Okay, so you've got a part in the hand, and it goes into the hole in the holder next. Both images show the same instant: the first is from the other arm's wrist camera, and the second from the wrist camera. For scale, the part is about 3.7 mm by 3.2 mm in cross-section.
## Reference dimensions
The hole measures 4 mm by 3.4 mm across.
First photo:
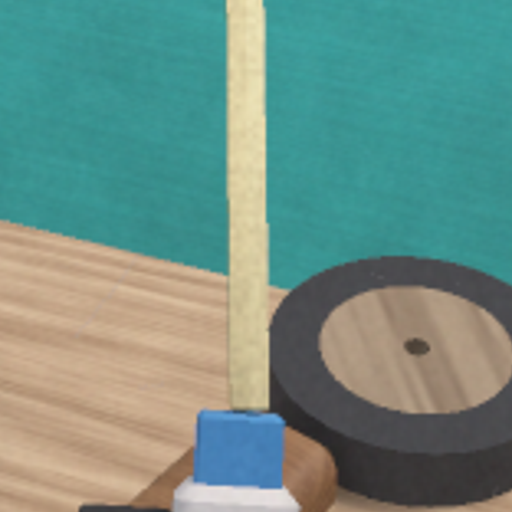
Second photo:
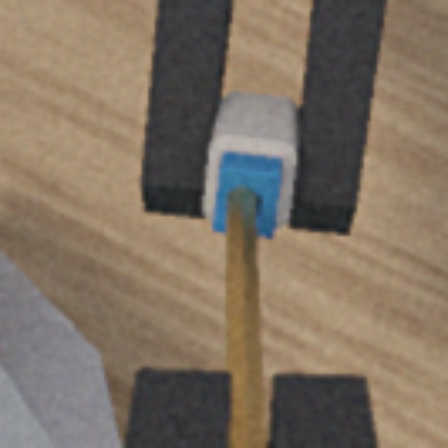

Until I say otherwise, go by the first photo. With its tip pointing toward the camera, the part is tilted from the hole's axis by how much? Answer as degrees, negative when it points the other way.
+1
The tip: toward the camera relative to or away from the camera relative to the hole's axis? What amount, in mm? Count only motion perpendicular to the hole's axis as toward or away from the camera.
0.5 mm toward
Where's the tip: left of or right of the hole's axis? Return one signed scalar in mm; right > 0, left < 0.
+0.7
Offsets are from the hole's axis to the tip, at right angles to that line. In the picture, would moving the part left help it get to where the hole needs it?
Yes
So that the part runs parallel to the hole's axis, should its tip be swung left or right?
left
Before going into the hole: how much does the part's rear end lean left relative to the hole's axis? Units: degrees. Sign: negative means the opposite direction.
+4
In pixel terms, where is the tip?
x=249, y=410
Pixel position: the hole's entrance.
x=240, y=413
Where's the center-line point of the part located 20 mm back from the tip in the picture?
x=246, y=165
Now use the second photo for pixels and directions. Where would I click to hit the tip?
x=240, y=200
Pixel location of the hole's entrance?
x=246, y=204
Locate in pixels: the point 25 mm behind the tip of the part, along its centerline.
x=242, y=300
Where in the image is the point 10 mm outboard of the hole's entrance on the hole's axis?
x=241, y=239
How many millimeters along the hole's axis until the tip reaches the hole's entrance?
0.3 mm
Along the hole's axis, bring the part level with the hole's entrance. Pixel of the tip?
x=240, y=199
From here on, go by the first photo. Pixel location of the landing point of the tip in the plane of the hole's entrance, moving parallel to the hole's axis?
x=248, y=413
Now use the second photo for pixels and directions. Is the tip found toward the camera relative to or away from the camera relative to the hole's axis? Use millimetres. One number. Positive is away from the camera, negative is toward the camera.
-0.5
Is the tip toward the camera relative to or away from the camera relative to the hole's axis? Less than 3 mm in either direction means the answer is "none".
none
